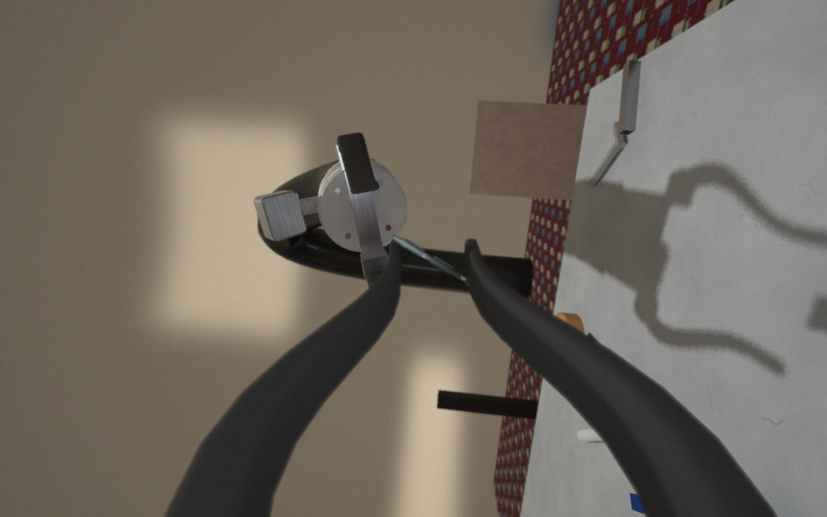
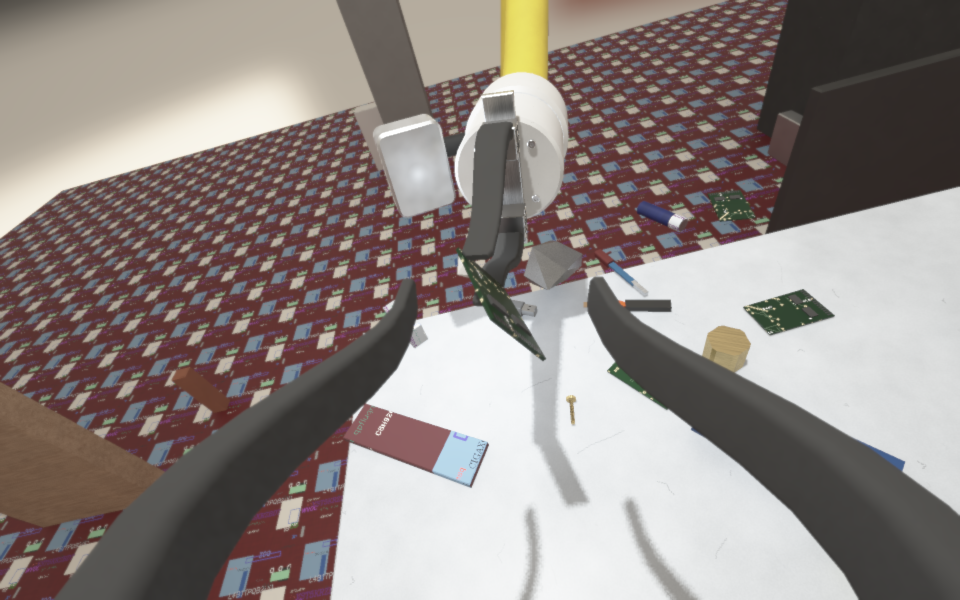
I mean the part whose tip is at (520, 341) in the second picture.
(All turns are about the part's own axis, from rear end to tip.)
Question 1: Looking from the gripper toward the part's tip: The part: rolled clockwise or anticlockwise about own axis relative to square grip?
Clockwise
